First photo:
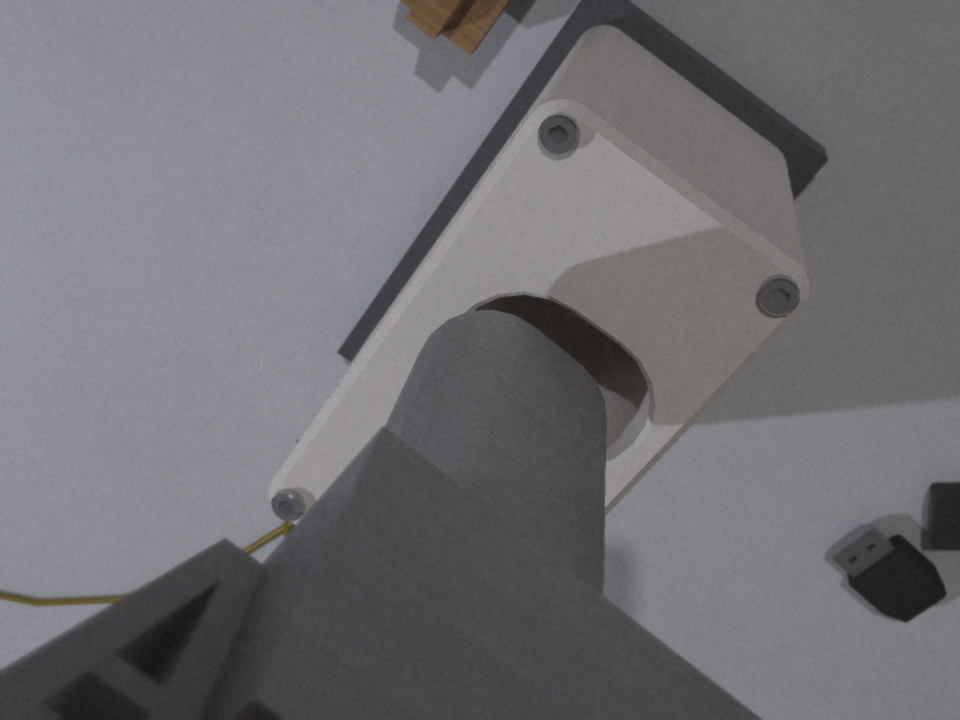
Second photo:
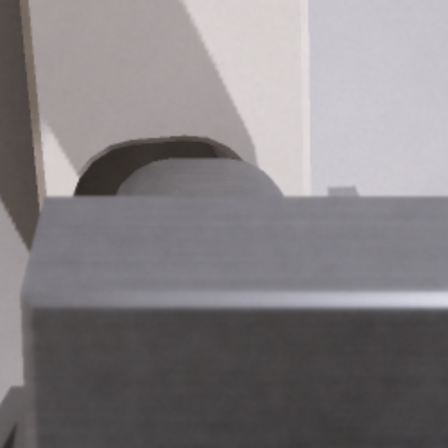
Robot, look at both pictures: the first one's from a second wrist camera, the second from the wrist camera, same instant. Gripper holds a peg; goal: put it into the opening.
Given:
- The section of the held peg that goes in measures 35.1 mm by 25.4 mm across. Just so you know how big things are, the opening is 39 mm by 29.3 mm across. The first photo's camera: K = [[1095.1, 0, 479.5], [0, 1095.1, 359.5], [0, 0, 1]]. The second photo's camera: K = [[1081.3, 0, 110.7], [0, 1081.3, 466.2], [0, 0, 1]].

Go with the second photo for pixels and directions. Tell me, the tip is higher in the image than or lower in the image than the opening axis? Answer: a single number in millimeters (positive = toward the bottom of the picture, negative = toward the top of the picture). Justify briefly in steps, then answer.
Tip at [197, 223], opening at [163, 216]
Gap along the axis ≈ 11.5 mm
Pushed straight in, it lands at [192, 216]
Its miss has a component of 0.1 px toward the bottom of the picture
Scale that way ≈ 4.92 px/mm
Offset = 0.1 / 4.92 = 0.0 mm
Final answer: 0.0

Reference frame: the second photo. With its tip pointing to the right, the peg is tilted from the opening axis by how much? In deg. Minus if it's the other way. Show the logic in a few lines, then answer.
Tip at [197, 223]
50 mm back along its center line: [220, 300]
If it were straight, that would be at [224, 262]
The difference has a component of 2.6 px to the left
At about 6.46 px/mm, that's 2.6 / 6.46 = 0.4 mm
Its rear end leans asin(0.4 / 50) = 0° that way
Final answer: 0

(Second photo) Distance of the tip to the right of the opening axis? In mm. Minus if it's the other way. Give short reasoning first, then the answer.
Tip at [197, 223], opening at [163, 216]
Gap along the axis ≈ 11.5 mm
Pushed straight in, it lands at [192, 216]
Its miss has a component of 29.3 px to the right
Scale that way ≈ 4.82 px/mm
Offset = 29.3 / 4.82 = 6.1 mm
Final answer: 6.1

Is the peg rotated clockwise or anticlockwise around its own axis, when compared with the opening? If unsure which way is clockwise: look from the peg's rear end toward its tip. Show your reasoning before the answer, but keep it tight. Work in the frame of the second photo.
Across its tip, its midline runs from [115, 223] to [278, 223]
Matched to the opening, that would run from [115, 229] to [279, 216]
So it's rolled about 4° clockwise
Final answer: Clockwise

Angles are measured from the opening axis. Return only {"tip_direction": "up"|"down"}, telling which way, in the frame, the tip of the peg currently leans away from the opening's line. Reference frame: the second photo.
{"tip_direction": "up"}

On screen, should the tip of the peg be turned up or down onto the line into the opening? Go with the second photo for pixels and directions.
down
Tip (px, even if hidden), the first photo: [510, 395]
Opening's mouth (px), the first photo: [546, 386]
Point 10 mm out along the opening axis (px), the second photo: [165, 222]
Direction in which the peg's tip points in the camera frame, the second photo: [0.00, -0.44, 0.90]
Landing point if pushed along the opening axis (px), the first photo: [521, 366]

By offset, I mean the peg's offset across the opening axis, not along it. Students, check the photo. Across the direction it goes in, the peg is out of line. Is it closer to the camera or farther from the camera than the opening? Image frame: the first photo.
Closer

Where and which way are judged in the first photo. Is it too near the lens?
Yes
